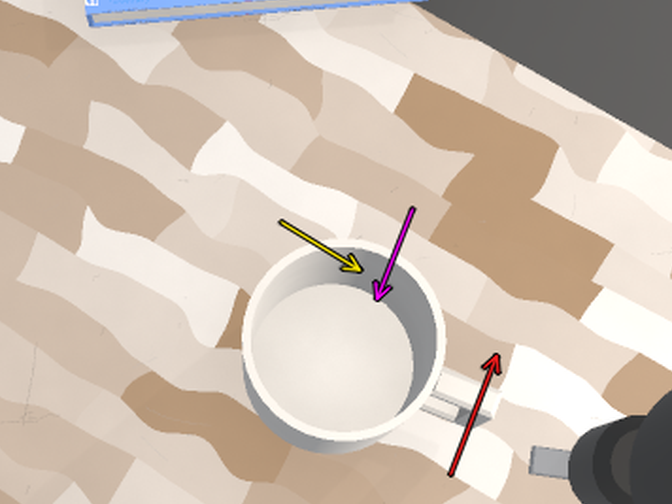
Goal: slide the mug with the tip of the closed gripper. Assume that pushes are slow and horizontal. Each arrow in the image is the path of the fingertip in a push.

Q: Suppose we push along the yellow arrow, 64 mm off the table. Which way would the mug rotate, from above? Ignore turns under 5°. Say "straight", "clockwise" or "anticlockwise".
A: clockwise
